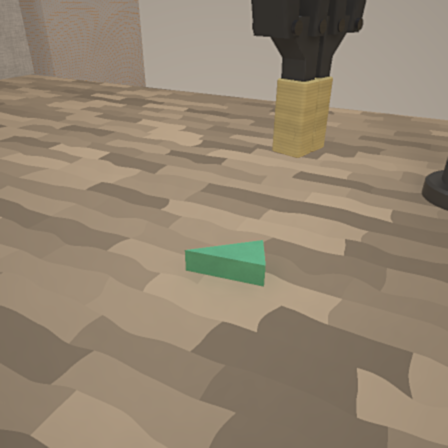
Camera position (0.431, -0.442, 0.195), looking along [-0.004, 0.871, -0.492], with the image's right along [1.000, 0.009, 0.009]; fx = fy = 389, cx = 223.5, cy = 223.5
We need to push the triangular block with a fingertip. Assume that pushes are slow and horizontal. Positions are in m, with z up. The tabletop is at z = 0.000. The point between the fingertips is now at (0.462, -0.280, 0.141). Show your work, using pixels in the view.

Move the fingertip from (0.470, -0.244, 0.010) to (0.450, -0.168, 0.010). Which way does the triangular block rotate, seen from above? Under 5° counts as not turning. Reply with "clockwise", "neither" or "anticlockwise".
Center of mass: (237, 261)
Path: (280, 317) to (246, 254)
Looking along the push, its line passes 0.011 m right of the center of mass.
Pushing on the right turns it counterclockwise.
Answer: anticlockwise
